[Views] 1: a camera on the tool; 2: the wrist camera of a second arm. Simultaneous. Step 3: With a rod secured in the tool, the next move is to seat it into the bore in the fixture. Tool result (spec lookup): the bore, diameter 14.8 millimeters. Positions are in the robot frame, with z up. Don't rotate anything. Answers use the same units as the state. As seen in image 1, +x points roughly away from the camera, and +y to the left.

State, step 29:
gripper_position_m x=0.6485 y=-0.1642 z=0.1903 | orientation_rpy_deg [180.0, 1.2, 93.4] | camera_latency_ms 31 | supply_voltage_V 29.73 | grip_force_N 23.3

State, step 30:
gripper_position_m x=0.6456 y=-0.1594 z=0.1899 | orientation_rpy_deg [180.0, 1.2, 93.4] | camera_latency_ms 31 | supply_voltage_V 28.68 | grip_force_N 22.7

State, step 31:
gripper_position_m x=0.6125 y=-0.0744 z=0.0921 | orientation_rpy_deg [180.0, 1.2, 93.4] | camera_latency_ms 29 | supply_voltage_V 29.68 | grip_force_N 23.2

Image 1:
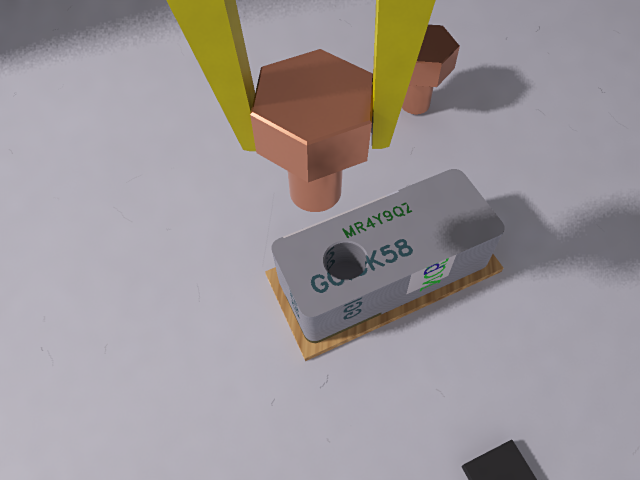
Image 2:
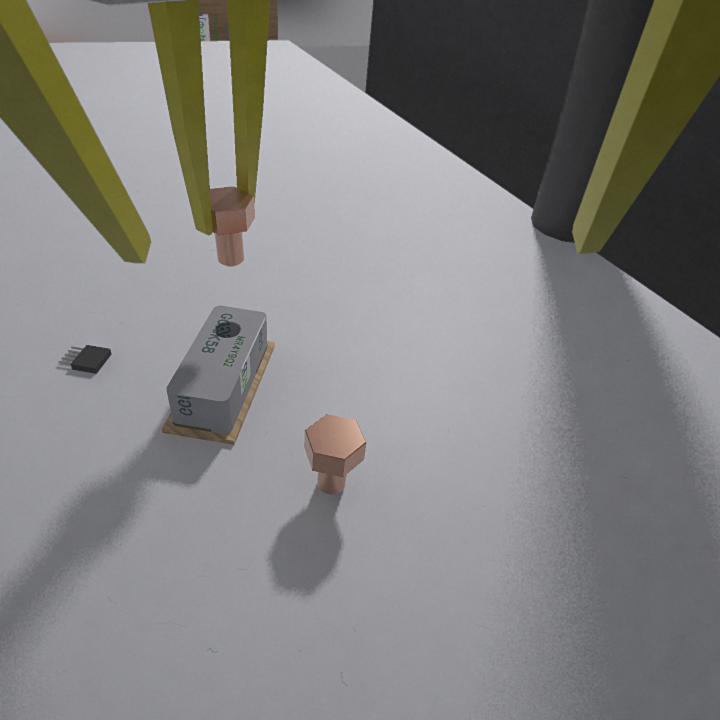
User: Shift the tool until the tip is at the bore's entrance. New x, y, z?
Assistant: x=0.6151 y=-0.0830 z=0.0512
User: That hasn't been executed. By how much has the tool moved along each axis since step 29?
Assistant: x=-0.0360 y=0.0898 z=-0.0982
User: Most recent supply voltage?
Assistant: 29.68 V
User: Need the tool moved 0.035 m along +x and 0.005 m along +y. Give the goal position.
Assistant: x=0.6475 y=-0.0694 z=0.0921
